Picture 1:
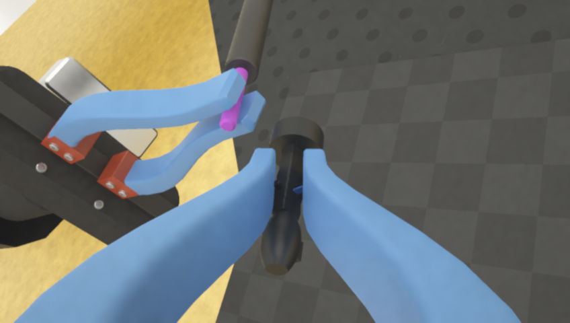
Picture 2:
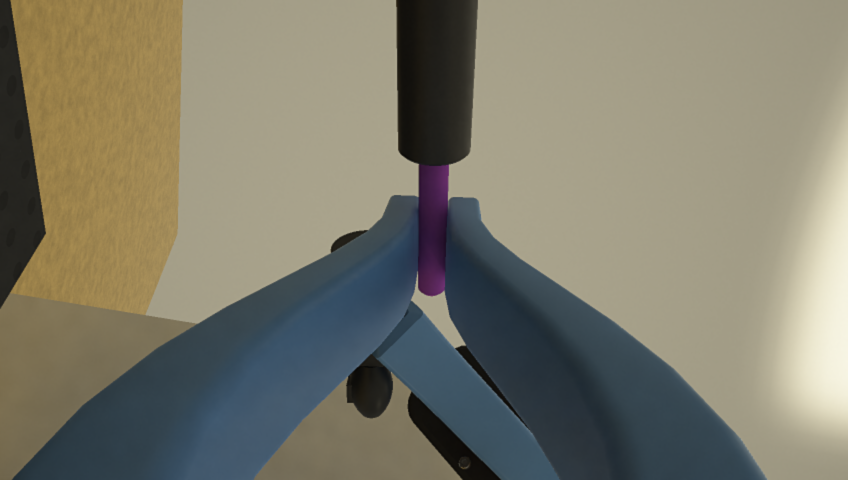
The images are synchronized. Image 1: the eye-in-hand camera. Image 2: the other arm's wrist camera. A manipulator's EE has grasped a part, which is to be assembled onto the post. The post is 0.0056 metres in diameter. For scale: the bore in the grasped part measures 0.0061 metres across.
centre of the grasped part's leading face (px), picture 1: x=297, y=135
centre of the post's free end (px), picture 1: x=227, y=126
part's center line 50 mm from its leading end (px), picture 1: x=276, y=269
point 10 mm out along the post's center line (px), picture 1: x=222, y=146
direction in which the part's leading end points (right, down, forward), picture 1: [0.13, -0.74, 0.66]
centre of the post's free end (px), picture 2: x=431, y=290
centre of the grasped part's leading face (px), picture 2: x=368, y=247
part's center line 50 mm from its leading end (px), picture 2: x=371, y=409
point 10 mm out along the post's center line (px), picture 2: x=430, y=327
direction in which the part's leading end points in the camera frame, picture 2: [0.02, -0.88, -0.48]
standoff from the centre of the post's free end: 2.1 mm
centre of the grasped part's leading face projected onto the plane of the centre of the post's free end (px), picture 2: x=368, y=239
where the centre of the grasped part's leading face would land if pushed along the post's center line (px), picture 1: x=298, y=131
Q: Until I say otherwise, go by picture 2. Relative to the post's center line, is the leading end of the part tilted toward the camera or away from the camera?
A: away
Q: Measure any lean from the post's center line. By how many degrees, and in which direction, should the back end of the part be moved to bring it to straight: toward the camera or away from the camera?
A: 4.1°, away from the camera
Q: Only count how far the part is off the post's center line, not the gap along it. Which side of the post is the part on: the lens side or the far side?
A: the far side
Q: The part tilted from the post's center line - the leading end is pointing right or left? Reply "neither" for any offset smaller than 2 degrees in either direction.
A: neither
